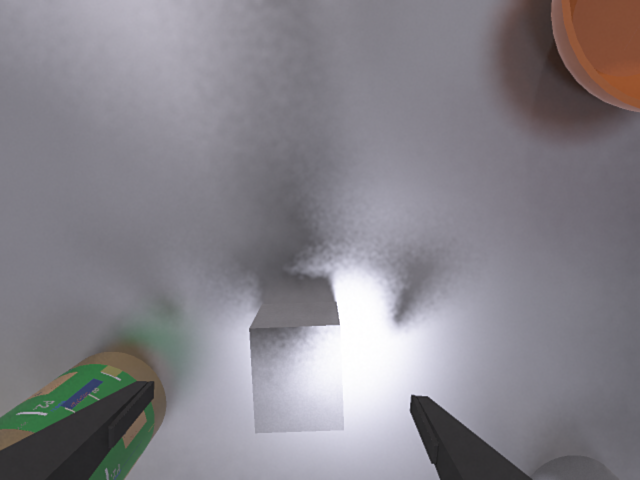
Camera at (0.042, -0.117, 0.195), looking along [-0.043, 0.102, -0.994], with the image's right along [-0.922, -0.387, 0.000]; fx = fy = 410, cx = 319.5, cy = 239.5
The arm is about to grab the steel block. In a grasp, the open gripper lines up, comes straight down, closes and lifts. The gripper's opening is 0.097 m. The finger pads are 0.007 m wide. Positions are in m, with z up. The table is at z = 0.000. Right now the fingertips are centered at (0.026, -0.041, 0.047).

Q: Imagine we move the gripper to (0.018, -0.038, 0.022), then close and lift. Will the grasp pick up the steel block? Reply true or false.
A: true
